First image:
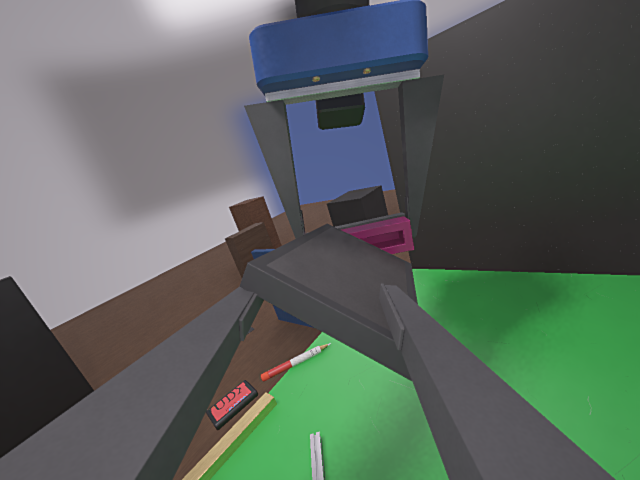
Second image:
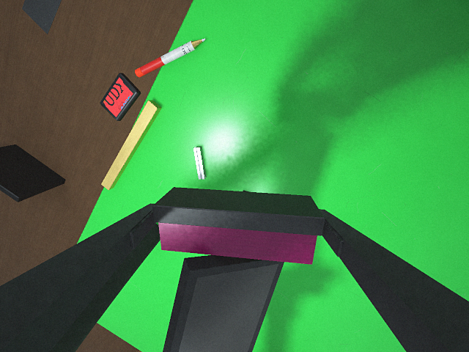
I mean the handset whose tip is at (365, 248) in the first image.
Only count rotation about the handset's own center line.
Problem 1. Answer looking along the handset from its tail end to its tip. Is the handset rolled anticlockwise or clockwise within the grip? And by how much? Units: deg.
21° clockwise
